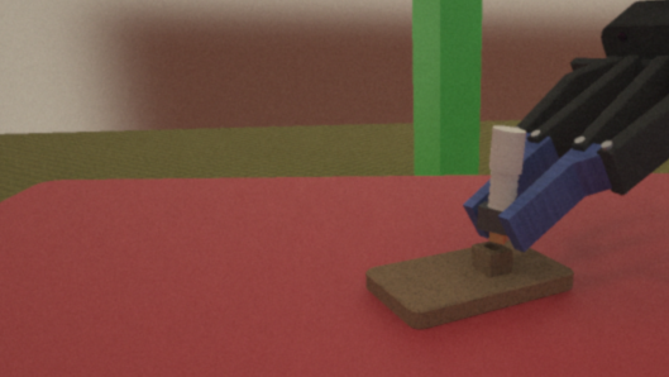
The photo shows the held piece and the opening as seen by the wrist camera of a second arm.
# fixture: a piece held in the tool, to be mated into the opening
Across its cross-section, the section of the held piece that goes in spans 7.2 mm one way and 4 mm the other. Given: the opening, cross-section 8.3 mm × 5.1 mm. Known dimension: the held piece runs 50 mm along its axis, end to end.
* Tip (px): [497, 241]
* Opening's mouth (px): [492, 247]
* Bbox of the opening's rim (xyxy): [482, 243, 502, 250]
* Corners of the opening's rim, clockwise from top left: [482, 245], [491, 243], [502, 248], [492, 250]
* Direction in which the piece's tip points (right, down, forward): [-0.08, 0.90, 0.42]
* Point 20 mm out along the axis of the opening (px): [493, 203]

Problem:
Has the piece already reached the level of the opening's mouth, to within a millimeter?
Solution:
No
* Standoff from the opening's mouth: 5.1 mm
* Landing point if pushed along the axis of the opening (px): [497, 252]

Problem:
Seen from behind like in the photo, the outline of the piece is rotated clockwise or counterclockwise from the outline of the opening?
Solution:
counterclockwise

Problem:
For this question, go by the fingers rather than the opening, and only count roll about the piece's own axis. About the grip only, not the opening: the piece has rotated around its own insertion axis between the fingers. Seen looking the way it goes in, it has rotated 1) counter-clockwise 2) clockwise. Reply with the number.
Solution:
1

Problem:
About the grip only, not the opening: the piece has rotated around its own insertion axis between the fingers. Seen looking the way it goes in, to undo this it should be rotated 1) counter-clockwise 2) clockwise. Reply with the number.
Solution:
2

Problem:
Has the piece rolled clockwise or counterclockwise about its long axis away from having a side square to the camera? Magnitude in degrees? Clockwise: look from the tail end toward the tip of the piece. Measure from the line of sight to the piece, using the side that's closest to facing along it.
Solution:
Hard to tell from this view: somewhere between 27.0 degrees clockwise and 9.0 degrees counterclockwise. I'd look again from closer, or from another side.

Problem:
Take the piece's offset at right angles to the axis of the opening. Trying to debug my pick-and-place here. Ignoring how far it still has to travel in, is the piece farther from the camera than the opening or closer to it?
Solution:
Closer

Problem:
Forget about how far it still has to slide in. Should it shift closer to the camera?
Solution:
No

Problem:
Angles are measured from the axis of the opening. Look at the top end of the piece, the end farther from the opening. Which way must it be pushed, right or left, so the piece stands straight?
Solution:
Left

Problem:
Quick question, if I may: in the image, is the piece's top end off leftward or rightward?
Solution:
It is off 3.6° rightward.

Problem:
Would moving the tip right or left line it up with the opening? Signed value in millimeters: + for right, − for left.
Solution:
-2.4

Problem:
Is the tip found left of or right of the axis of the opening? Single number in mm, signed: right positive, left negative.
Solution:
2.4
